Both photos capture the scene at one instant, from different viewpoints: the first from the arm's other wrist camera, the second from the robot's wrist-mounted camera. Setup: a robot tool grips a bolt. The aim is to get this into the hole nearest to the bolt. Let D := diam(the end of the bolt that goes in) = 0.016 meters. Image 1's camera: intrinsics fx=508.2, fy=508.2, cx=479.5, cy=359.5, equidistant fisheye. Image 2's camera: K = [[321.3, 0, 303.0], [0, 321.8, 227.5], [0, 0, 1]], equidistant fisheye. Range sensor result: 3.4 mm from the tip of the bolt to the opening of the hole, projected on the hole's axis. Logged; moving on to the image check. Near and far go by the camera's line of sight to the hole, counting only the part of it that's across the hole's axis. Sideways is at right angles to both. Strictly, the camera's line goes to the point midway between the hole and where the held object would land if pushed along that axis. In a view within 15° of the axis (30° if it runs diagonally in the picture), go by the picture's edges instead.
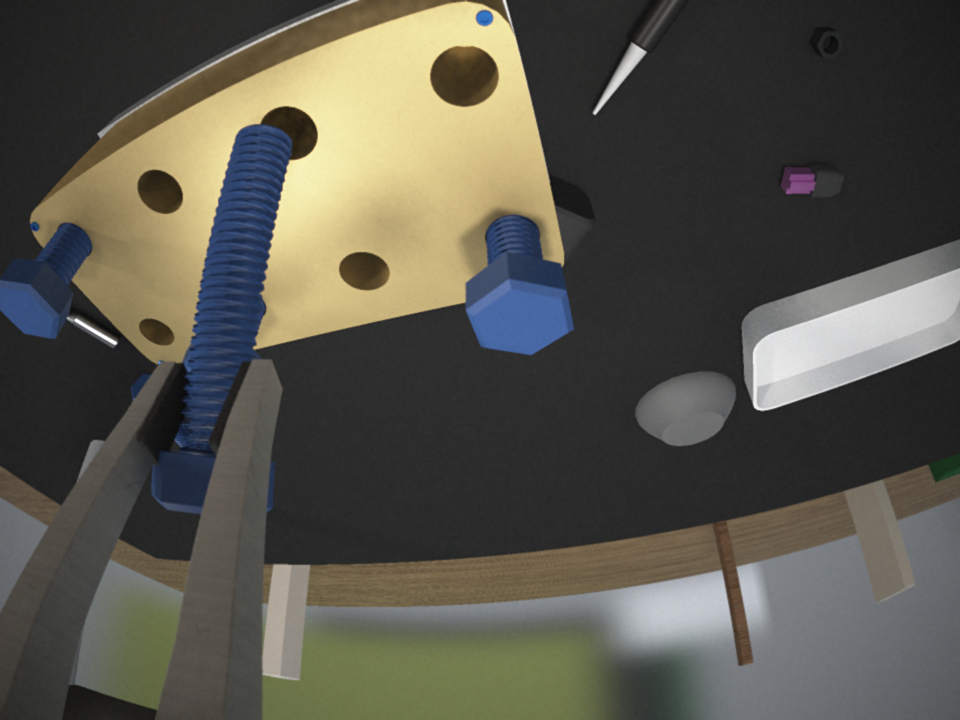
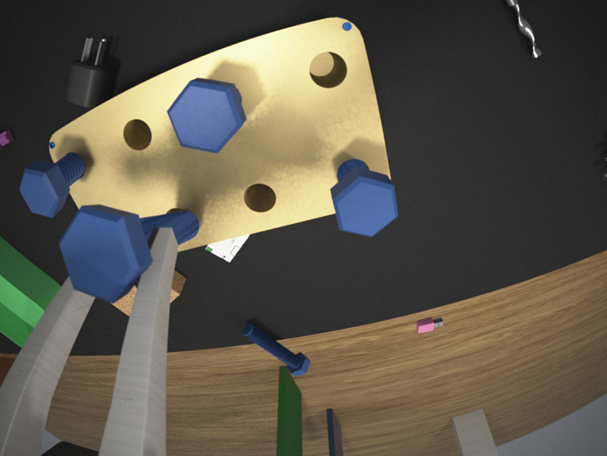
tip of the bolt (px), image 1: x=264, y=140
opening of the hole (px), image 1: x=288, y=134
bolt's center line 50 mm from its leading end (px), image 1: x=226, y=325
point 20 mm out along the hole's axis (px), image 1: x=264, y=172
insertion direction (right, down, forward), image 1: [-0.02, -0.78, 0.62]
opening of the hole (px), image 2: x=178, y=221
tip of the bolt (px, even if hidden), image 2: x=186, y=225
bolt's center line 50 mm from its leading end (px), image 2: x=149, y=237
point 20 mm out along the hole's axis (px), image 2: x=166, y=242
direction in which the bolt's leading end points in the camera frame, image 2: [-0.06, -0.10, 0.99]
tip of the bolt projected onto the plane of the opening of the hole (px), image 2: x=188, y=221
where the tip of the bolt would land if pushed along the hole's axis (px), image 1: x=268, y=134
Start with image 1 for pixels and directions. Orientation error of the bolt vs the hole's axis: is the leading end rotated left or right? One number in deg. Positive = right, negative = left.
-16
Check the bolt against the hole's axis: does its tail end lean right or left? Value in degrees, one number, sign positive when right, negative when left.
16
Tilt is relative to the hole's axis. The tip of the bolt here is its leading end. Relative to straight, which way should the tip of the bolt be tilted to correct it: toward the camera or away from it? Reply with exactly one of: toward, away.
away
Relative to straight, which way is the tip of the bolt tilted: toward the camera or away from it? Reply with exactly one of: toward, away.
toward
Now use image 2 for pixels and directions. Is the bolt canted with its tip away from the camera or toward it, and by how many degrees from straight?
Tip away from the camera, 24°
